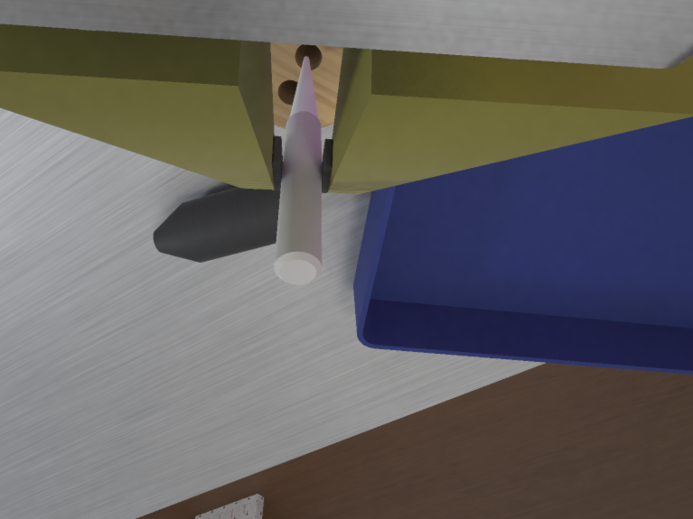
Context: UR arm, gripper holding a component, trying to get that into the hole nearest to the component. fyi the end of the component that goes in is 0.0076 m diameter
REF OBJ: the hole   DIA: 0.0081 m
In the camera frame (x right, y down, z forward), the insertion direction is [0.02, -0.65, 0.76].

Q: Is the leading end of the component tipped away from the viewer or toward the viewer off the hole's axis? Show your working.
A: If it were straight, the component would be seen about 20° from end-on
It's seen about 24° from end-on
Its back end leans 24 - 20 = 4° away from the viewer, so its leading end points toward the viewer
Answer: toward

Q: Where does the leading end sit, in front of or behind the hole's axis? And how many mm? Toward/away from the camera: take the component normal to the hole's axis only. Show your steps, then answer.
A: Leading end at [306, 58], hole at [308, 57]
Gap along the axis ≈ 3.2 mm
Pushed straight in, it lands at [307, 54]
Its miss has a component of 1.8 px toward the viewer
Scale that way ≈ 3.38 px/mm
Offset = 1.8 / 3.38 = 0.5 mm
Answer: 0.5 mm in front

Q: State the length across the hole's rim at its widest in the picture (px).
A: 28

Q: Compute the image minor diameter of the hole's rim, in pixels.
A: 26

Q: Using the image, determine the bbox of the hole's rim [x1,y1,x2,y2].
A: [295, 43, 322, 70]

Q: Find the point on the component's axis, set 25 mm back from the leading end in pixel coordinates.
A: [304, 101]

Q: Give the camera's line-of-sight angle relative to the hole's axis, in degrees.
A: 20

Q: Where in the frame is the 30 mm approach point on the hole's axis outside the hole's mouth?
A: [301, 99]

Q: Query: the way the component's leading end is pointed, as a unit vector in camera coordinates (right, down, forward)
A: [-0.02, -0.71, 0.70]

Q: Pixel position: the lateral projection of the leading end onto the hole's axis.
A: [307, 60]
